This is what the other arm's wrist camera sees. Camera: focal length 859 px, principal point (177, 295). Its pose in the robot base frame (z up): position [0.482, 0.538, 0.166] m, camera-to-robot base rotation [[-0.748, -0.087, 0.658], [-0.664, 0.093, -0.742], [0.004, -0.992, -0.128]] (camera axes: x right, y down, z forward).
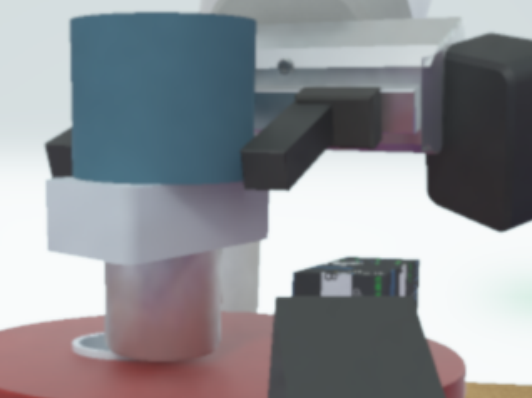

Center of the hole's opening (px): (133, 341)
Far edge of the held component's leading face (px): (161, 331)
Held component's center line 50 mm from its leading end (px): (163, 161)
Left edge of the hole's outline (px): (78, 341)
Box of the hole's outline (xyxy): [78, 332, 188, 352]
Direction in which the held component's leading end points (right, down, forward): [-0.01, 0.98, 0.22]
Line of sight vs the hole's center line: 80°
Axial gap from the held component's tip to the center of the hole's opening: 1.5 mm
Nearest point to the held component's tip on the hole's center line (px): (133, 336)
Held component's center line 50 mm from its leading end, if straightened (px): (163, 161)
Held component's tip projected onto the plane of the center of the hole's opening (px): (162, 350)
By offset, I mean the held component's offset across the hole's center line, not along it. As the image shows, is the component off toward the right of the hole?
Yes
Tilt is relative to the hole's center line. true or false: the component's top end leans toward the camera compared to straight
true
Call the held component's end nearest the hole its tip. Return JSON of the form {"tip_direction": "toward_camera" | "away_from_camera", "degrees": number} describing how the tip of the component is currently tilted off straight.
{"tip_direction": "away_from_camera", "degrees": 5}
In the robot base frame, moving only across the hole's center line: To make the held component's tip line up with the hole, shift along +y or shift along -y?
-y
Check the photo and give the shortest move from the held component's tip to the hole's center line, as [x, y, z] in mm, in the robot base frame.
[15.5, -4.5, 0.0]
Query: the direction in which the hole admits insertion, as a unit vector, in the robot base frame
[0.00, 0.00, -1.00]
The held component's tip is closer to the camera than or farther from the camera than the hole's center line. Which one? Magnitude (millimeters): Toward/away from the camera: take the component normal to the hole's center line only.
Hard to tell from this view: somewhere between 16.0 mm closer and 4.0 mm closer. A closer look or another angle would help.
